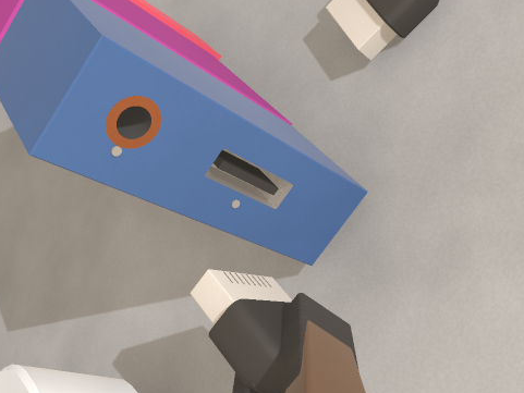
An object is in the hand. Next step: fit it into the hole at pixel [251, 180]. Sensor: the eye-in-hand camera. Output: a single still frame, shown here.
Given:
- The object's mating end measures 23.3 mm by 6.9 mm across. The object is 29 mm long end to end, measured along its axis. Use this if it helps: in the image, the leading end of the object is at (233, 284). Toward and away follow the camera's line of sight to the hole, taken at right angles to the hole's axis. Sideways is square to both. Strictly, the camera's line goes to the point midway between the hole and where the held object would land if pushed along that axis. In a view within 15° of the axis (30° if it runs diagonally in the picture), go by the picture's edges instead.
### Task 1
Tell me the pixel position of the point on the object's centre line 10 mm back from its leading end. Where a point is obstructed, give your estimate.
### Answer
(259, 316)
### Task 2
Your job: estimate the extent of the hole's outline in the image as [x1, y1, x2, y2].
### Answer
[204, 148, 293, 209]
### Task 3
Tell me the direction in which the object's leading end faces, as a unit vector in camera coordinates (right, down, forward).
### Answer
[-0.59, -0.65, 0.48]
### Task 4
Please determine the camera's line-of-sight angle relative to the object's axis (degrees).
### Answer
61°
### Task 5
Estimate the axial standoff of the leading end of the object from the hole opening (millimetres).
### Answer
14.3 mm
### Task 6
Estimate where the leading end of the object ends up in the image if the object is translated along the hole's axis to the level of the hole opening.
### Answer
(205, 247)
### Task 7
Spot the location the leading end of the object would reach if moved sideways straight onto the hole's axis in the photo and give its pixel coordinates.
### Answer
(283, 214)
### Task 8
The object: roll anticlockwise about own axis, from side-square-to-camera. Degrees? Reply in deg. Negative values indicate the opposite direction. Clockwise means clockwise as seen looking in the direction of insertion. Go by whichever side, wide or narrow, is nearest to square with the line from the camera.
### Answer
26
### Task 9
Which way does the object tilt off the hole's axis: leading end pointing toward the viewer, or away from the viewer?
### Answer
Toward
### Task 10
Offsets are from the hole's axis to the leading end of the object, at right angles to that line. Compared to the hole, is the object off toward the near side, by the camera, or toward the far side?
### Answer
Toward the far side, 6.9 mm.
